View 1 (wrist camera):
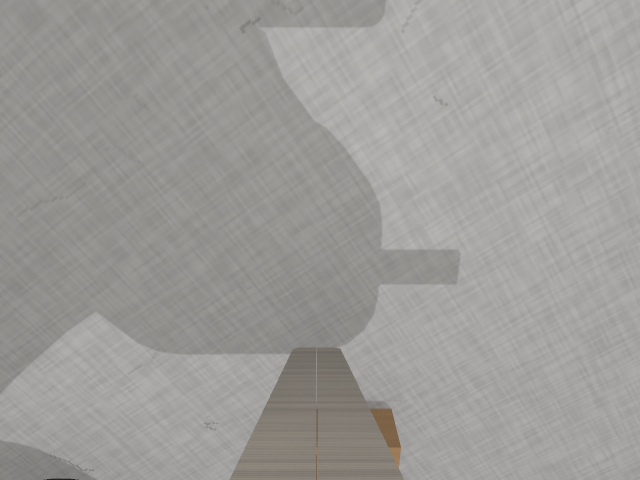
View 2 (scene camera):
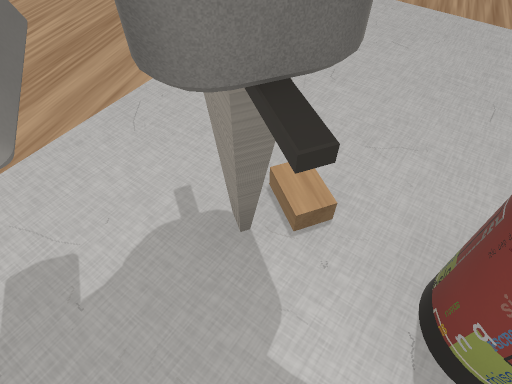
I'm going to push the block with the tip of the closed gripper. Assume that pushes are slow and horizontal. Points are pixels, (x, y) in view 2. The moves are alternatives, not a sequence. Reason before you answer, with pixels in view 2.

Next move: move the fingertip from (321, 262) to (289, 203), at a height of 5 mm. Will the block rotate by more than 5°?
Center of mass: (300, 192)
Looking along the push, its line passes 8 mm left of the center of mass.
Pushing on the left turns it clockwise.
Answer: Yes.

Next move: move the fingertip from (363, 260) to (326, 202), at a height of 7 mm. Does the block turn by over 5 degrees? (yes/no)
Center of mass: (300, 192)
Looking along the push, its line passes 10 mm right of the center of mass.
Pushing on the right turns it counterclockwise.
Answer: yes
